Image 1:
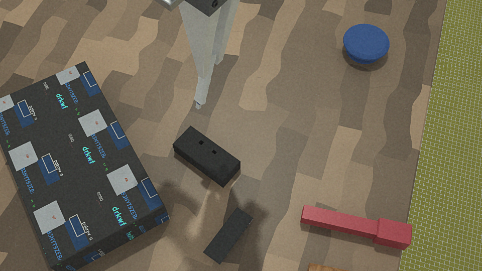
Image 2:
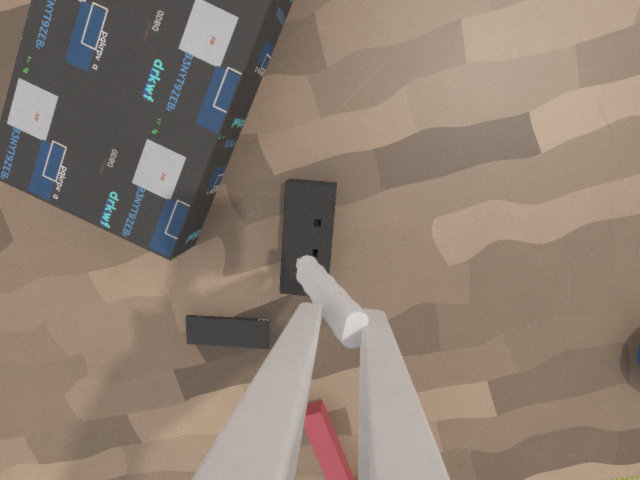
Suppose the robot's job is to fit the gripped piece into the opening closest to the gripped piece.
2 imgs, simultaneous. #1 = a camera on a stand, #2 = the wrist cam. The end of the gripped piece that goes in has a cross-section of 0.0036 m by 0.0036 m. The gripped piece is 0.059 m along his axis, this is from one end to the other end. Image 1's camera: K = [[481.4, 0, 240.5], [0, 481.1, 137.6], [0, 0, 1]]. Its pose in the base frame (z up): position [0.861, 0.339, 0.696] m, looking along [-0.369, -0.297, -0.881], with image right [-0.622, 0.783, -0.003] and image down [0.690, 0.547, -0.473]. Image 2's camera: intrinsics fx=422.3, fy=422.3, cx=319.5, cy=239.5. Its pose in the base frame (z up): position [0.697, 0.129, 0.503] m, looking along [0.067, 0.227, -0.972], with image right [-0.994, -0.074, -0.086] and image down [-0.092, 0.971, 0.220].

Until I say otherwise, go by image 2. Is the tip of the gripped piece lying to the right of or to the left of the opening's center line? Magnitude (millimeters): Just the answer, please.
0.1 mm left

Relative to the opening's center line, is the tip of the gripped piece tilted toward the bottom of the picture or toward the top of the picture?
up

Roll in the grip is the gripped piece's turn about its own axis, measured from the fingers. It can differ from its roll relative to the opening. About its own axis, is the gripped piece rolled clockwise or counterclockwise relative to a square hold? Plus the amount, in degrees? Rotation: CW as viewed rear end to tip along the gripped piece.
Hard to tell from this view: probably between 22° clockwise and 14° counterclockwise. I'd look again from closer, or from another side.

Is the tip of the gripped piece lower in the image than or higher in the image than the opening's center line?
lower

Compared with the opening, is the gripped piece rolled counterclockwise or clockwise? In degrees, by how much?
Hard to tell from this view: probably between 25° clockwise and 11° counterclockwise. I'd look again from closer, or from another side.

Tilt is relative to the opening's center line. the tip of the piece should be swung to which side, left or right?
right
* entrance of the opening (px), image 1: [201, 142]
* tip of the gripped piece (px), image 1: [198, 107]
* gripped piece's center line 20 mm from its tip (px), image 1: [202, 90]
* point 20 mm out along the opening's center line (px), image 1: [199, 132]
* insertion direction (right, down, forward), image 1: [0.00, 0.47, 0.88]
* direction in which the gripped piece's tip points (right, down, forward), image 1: [-0.22, 0.69, 0.69]
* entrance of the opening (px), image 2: [317, 222]
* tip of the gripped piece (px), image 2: [300, 262]
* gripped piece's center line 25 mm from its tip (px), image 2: [318, 284]
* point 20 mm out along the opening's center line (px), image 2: [313, 230]
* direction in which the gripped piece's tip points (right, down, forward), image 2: [-0.28, -0.24, 0.93]
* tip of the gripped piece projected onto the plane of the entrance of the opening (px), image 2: [317, 228]
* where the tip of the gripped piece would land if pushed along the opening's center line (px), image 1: [203, 144]
